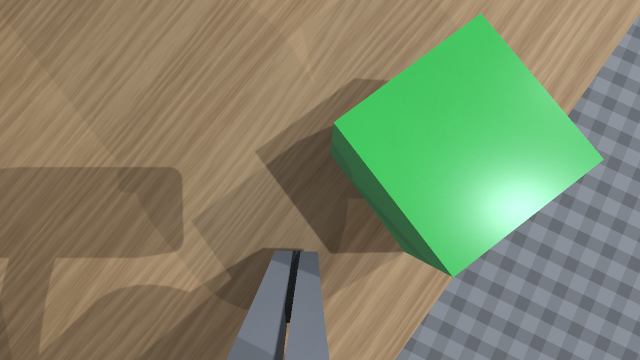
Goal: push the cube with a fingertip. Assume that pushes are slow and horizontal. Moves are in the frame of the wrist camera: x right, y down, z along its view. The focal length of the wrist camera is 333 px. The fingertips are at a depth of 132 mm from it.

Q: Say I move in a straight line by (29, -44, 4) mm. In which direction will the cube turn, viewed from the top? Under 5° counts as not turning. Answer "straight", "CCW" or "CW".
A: CW

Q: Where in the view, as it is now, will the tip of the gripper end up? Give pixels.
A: (368, 147)

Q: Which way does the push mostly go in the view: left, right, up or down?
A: up
